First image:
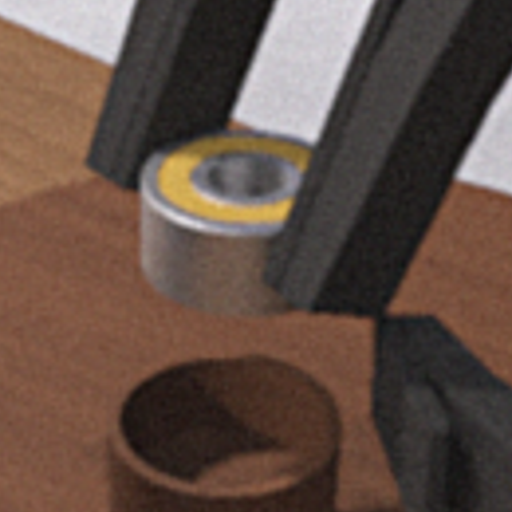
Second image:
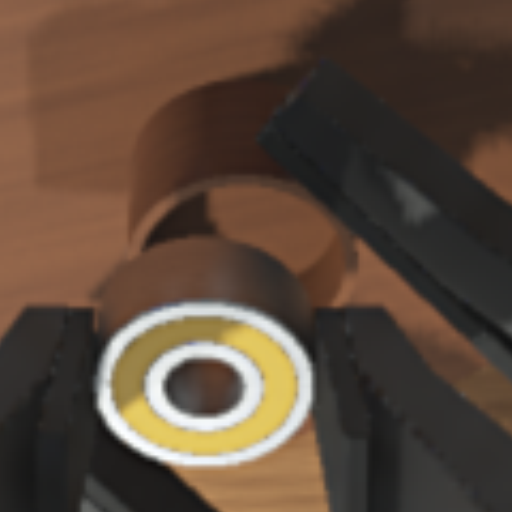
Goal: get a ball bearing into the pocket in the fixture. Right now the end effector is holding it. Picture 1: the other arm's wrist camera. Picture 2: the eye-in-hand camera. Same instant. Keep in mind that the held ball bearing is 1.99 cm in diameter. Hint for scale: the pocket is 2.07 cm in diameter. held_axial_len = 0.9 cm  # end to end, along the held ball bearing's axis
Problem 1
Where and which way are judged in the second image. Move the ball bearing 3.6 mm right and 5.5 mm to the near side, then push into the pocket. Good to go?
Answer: Not yet. That move goes the wrong way. Shift the ball bearing 3.6 mm right and 5.5 mm to the far side. Then slide it straight in.
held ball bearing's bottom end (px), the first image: [245, 260]
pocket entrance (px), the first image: [224, 419]
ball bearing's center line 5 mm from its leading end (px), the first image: [246, 215]
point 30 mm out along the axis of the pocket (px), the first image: [228, 151]
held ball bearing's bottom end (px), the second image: [205, 321]
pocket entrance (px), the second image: [242, 268]
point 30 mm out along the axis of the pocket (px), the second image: [246, 483]
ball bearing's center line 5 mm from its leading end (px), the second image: [204, 357]
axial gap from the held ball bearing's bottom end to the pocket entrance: 14.5 mm
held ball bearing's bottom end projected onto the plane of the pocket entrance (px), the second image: [205, 225]
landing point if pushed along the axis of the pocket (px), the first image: [242, 381]
